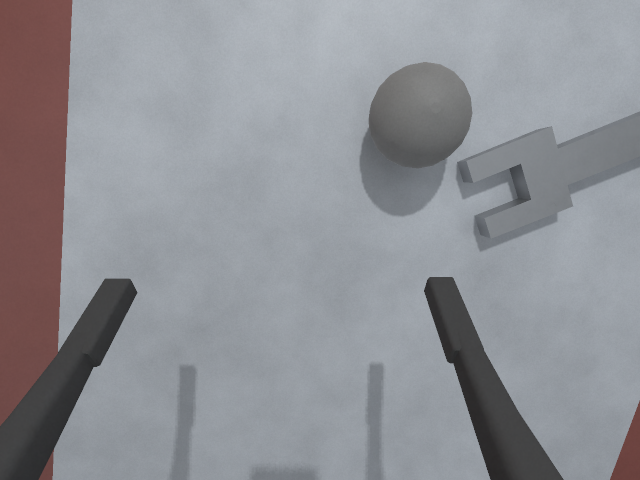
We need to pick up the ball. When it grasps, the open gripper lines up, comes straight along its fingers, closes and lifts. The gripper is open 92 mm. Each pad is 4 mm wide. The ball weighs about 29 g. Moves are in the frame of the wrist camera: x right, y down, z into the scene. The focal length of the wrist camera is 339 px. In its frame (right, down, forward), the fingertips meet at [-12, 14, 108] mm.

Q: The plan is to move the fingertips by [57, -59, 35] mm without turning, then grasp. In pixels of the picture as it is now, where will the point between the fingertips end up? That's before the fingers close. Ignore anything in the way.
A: [427, 133]

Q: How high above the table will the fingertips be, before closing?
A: 39 mm

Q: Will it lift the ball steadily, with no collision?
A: No.
